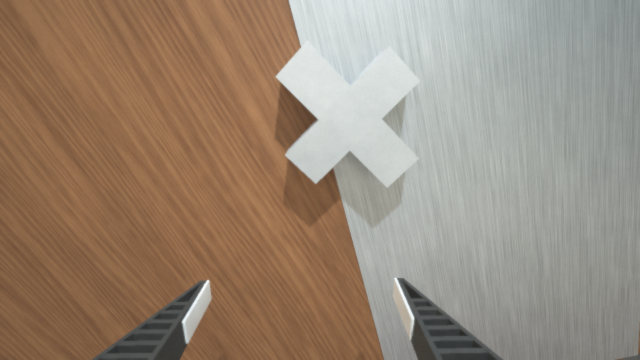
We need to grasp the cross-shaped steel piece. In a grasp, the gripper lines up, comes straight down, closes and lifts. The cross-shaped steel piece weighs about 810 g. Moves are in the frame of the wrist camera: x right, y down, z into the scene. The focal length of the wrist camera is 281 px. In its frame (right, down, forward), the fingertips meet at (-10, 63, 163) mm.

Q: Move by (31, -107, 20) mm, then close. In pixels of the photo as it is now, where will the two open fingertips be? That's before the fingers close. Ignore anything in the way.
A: (270, 112) and (432, 110)

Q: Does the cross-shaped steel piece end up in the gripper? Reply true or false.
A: true
